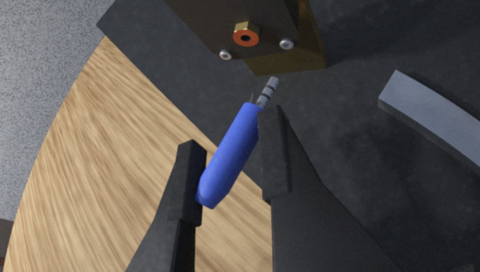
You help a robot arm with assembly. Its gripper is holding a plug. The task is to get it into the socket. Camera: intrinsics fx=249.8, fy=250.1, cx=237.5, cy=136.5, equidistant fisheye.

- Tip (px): [275, 78]
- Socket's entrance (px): [245, 38]
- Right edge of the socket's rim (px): [250, 38]
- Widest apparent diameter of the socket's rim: 11 px
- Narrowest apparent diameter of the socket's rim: 7 px
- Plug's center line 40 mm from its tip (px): [217, 180]
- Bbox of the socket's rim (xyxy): [240, 34, 250, 41]
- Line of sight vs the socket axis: 50°
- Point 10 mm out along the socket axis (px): [241, 60]
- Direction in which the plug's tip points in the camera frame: [0.49, -0.85, 0.19]
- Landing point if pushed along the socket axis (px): [277, 54]
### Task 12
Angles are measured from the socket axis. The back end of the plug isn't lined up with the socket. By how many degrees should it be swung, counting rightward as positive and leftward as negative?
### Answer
+21°
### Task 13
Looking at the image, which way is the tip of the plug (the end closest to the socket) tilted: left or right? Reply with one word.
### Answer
right
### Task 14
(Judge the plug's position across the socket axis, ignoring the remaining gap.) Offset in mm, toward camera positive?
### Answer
-6.7 mm
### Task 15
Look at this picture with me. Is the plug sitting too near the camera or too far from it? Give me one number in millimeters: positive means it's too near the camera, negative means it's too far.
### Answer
-6.7 mm
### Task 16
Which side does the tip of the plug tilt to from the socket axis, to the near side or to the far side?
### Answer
Near side
